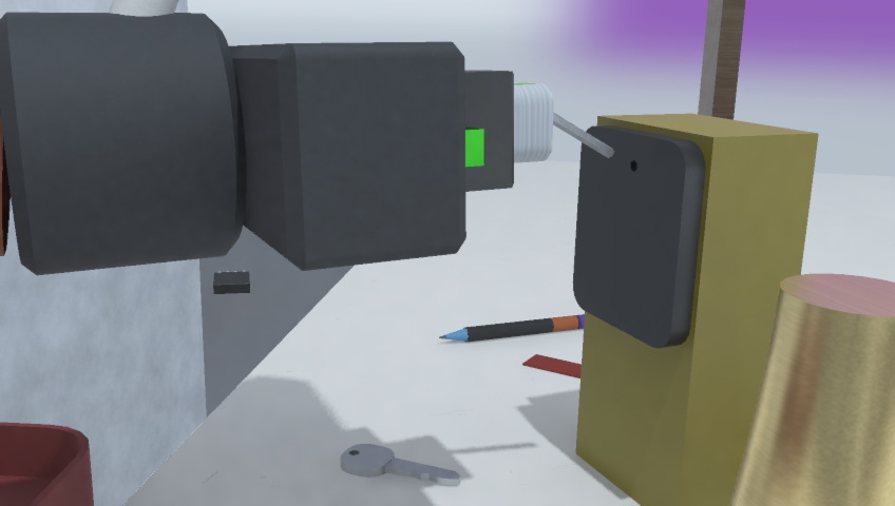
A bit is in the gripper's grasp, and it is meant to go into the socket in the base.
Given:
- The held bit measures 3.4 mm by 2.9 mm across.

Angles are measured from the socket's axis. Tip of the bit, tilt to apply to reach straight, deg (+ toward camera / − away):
5.7°
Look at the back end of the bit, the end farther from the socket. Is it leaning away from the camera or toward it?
Toward it
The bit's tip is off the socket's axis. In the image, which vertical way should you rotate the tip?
Up
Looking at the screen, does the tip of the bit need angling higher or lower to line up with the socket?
Higher
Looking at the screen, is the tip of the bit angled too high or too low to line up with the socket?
Too low
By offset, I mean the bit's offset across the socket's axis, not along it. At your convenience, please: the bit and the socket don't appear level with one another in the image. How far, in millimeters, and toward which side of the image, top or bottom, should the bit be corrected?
Toward the bottom, 4.2 mm
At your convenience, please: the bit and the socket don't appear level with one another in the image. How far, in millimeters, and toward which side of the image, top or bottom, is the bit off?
Toward the top, 4.2 mm
